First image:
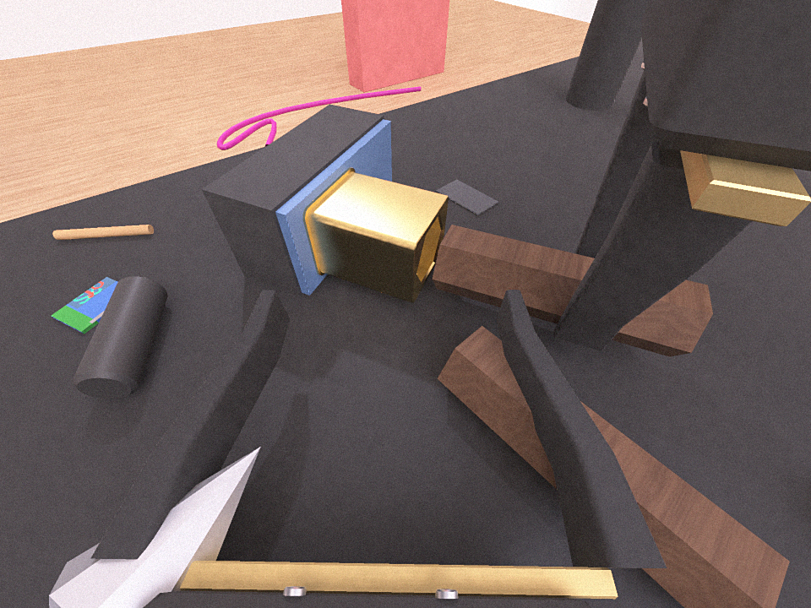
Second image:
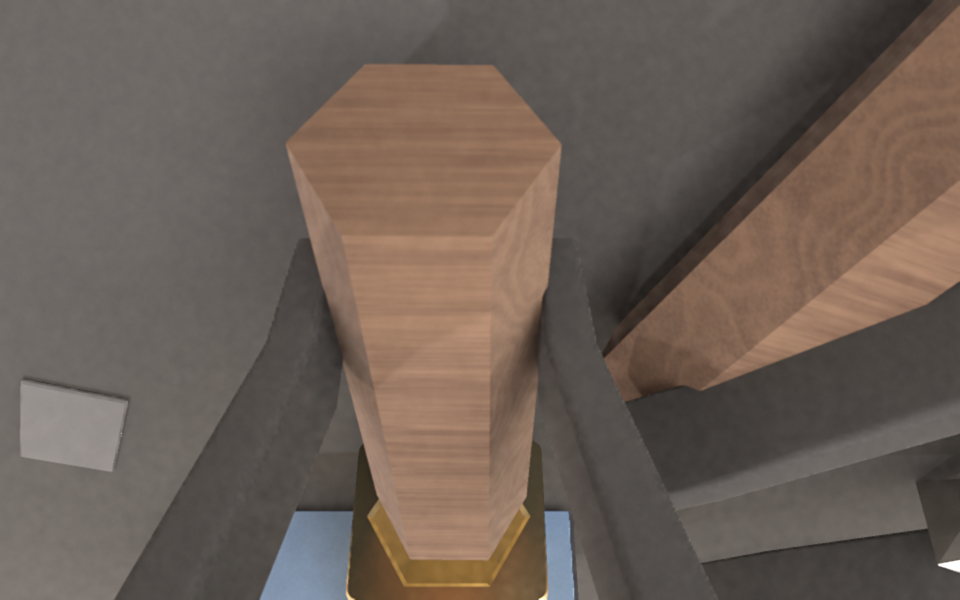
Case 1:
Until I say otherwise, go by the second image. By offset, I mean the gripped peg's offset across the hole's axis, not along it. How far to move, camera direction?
1.5 mm toward the camera.

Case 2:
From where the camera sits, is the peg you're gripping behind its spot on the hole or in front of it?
Behind

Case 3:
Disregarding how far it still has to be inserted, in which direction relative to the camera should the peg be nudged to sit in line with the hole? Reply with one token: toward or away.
toward

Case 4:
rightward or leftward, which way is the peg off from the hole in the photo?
rightward

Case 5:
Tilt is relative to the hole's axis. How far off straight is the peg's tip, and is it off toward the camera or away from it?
2°, away from the camera

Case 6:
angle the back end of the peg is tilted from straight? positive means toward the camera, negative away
+2°
